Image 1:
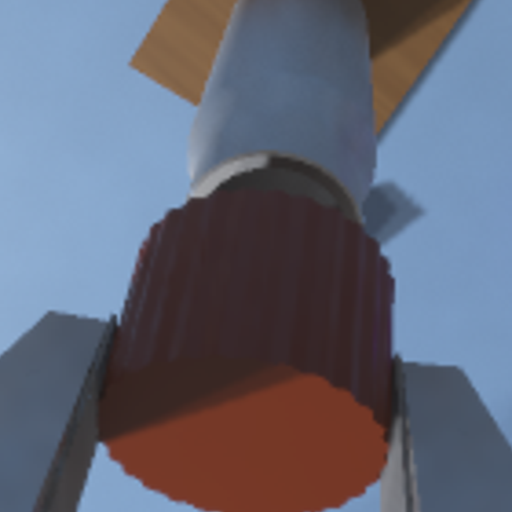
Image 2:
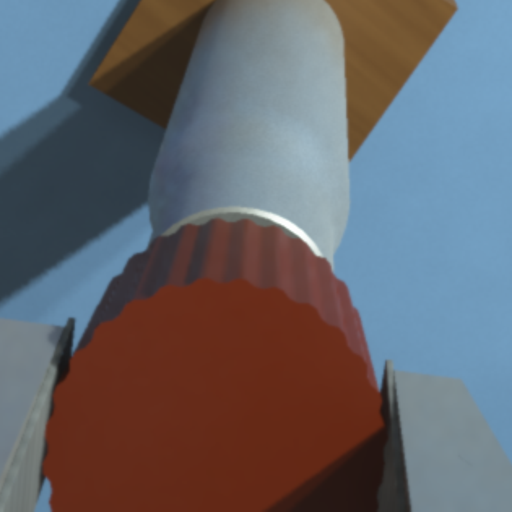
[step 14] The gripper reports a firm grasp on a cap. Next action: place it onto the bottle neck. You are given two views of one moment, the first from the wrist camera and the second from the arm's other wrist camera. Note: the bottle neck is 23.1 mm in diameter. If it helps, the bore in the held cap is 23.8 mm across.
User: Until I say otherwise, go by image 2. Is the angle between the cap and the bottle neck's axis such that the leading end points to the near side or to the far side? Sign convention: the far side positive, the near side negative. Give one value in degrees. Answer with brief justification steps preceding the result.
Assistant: If it were straight, the cap would be seen about 35° from end-on
It's seen about 19° from end-on
Its rear end leans 35 - 19 = 16° to the near side, so its leading end points to the far side
=> 16
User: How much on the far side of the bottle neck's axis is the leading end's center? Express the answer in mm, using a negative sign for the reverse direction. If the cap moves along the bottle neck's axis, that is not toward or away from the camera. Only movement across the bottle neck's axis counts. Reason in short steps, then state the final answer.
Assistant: Image 2: leading end at [226, 357], bottle neck at [235, 298]
Image 1: leading end at [264, 282], bottle neck at [271, 235]
Let g be the gap along the axis, d the offset away from image 2's camera, and s the offset to the right in image 2
s ≈ 0.0 mm
In image 2 it looks 6.1 mm out along the axis: 0.54 g + 0.84 d = 6.1
In image 1 it looks 5.6 mm out along the axis: 0.48 g - 0.88 d - 0.01 s = 5.6
Solving: g = 11.5 mm, d = -0.1 mm
=> -0.1
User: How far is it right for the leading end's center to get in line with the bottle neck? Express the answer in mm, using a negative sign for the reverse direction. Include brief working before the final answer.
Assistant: Leading end at [226, 357], bottle neck at [235, 298]
Gap along the axis ≈ 11.4 mm
Pushed straight on, it lands at [235, 297]
Its miss has a component of 0.0 px right
Scale that way ≈ 8.57 px/mm
Offset = 0.0 / 8.57 = 0.0 mm
=> 0.0
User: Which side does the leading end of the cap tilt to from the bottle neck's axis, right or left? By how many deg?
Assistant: 1 degree left
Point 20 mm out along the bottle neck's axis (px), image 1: [259, 322]
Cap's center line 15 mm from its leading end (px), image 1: [249, 384]
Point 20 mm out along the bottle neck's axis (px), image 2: [218, 411]
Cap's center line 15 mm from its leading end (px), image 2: [220, 413]
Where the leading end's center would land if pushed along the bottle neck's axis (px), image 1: [271, 235]
